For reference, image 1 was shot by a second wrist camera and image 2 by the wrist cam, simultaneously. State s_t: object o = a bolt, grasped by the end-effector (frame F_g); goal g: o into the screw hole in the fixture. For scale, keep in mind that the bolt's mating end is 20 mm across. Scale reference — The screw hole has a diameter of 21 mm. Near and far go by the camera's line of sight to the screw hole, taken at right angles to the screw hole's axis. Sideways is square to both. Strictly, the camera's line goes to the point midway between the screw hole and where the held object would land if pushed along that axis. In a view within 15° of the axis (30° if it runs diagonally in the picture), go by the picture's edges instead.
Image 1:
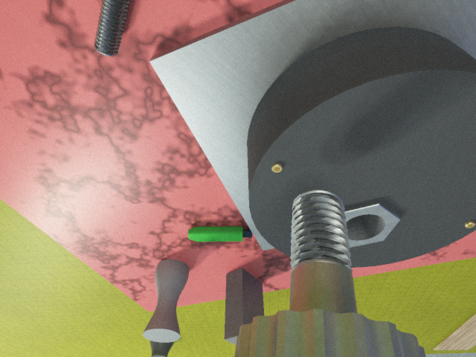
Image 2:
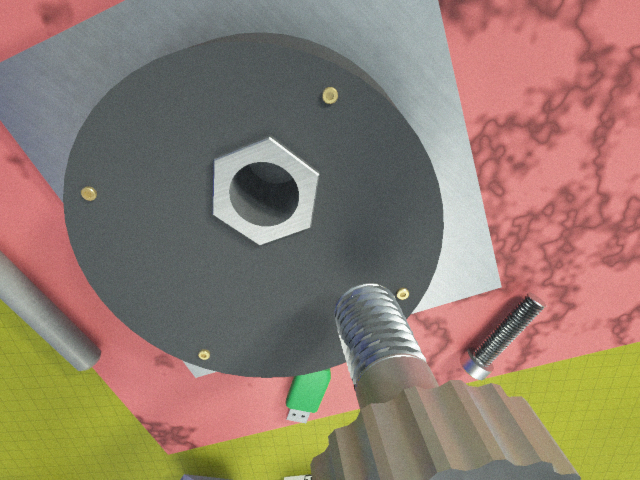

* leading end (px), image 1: (317,205)
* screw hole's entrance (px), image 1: (363,228)
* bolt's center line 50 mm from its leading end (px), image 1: (324,341)
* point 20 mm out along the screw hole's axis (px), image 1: (376,264)
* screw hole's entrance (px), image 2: (264,195)
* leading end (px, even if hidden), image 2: (364,307)
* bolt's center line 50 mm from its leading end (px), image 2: (422,458)
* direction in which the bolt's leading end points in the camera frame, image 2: [-0.15, -0.48, 0.87]
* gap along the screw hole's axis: 1.3 cm
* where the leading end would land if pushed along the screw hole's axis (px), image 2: (360,282)
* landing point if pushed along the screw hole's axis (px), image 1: (311,181)

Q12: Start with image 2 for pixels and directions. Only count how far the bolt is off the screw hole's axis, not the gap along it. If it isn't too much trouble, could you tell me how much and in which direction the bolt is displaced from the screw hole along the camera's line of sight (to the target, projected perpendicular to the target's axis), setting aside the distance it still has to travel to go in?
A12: 31 mm away from the camera

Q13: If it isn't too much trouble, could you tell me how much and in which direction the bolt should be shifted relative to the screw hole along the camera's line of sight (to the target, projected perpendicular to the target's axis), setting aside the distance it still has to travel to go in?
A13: 31 mm toward the camera

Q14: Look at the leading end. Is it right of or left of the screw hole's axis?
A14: right

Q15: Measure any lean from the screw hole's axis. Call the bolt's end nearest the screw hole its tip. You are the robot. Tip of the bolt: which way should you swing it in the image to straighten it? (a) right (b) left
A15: a

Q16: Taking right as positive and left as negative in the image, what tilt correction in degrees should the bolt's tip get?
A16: 8.4°
